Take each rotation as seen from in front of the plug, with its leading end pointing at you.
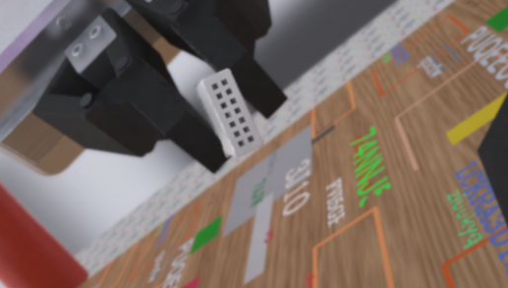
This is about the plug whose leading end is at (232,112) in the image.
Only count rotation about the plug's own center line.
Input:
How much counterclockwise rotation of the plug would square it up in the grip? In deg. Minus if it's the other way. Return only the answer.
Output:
+21
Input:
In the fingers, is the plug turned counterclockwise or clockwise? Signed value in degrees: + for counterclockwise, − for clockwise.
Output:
-21
